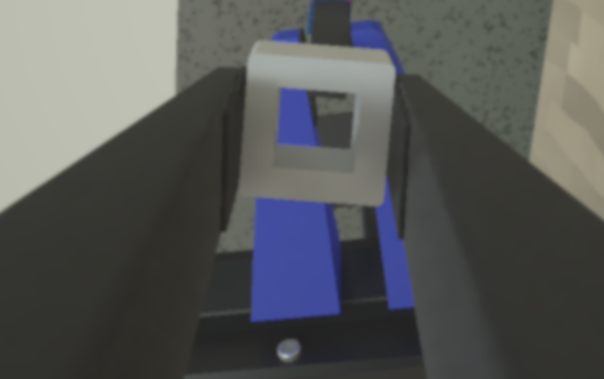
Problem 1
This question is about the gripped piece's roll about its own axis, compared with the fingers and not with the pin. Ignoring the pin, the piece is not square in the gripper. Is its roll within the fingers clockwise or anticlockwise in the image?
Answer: Clockwise

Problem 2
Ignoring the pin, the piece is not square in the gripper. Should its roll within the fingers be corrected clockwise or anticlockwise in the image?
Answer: Anticlockwise

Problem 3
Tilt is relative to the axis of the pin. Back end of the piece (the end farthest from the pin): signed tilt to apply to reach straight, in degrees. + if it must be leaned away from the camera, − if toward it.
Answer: 8°

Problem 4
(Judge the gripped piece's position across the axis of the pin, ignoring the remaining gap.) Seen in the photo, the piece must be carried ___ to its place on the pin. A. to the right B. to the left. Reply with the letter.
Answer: A

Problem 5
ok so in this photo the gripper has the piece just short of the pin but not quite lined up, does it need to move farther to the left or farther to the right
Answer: farther to the right

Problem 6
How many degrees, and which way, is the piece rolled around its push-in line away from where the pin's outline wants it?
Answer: 2° counterclockwise.
